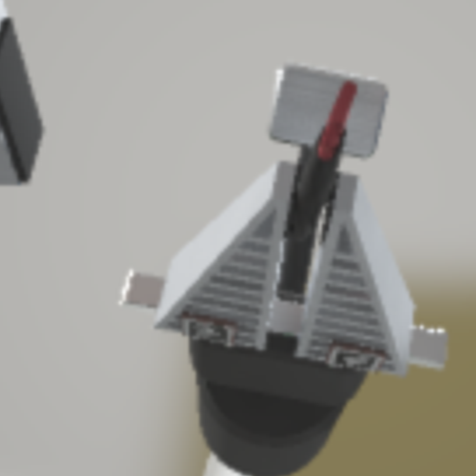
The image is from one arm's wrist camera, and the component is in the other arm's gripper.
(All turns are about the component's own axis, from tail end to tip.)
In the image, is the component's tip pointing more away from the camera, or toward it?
Toward
